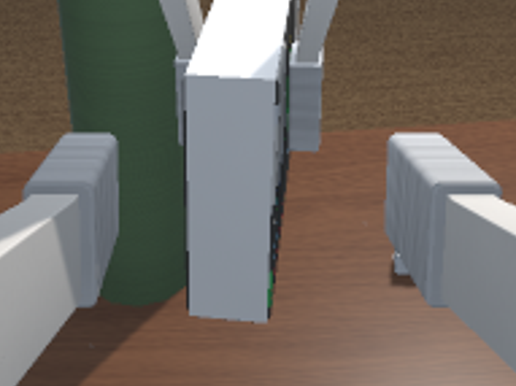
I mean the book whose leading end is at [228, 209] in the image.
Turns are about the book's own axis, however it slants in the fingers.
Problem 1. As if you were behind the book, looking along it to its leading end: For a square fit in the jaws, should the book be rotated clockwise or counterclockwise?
Clockwise
